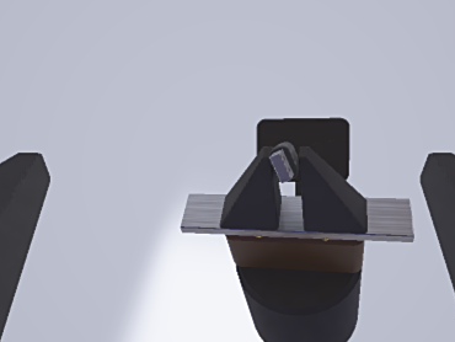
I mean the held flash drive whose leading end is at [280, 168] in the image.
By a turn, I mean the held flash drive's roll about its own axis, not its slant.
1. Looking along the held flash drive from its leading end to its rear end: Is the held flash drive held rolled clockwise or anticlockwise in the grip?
anticlockwise
